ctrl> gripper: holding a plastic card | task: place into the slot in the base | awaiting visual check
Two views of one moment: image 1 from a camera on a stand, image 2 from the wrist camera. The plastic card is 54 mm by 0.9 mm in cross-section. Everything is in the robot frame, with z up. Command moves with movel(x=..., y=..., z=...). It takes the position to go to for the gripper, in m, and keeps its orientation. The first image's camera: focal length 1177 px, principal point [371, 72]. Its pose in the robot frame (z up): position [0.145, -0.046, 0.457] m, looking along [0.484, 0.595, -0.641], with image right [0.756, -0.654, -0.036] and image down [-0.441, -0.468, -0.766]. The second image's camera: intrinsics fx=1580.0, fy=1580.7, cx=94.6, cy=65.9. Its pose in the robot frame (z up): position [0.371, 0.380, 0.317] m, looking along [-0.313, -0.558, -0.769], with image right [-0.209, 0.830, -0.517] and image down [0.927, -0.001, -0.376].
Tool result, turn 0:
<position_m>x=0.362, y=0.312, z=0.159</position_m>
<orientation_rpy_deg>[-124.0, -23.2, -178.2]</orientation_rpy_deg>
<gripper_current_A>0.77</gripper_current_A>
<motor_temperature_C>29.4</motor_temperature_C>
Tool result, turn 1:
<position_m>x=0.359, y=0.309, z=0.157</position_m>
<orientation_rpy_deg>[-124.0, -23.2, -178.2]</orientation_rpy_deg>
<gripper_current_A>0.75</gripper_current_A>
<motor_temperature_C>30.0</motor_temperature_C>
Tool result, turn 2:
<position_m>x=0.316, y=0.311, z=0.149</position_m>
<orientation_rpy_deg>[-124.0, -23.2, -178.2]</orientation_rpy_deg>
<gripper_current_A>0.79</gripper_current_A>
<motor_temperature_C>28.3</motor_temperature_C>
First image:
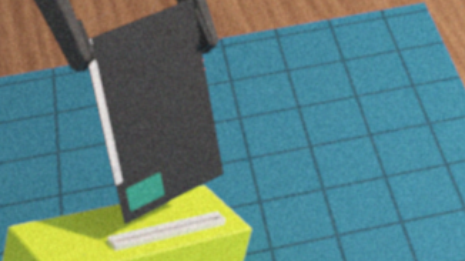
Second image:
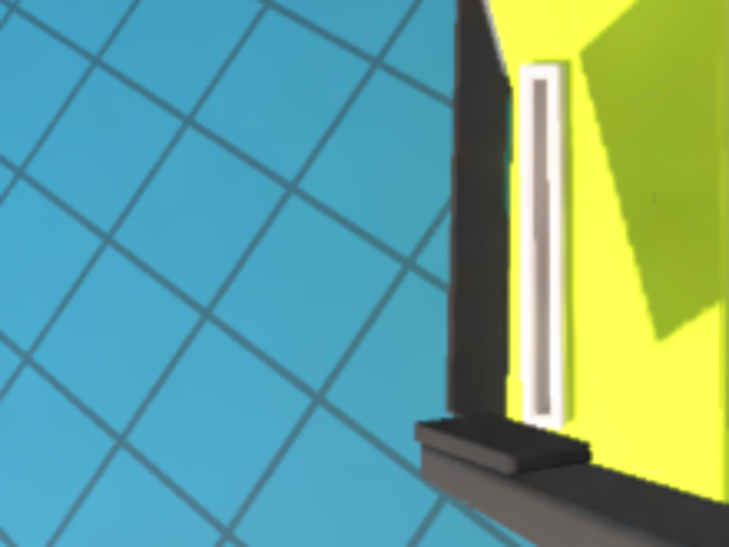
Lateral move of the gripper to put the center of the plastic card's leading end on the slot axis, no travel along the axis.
movel(x=0.316, y=0.311, z=0.149)

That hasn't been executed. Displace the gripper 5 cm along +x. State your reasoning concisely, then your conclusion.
Now at x=0.316, y=0.311, z=0.149
Move by x=0.050, y=0.000, z=0.000
x: 0.316 + 0.050 = 0.366
y: 0.311 + 0.000 = 0.311
z: 0.149 + 0.000 = 0.149
Answer: movel(x=0.366, y=0.311, z=0.149)
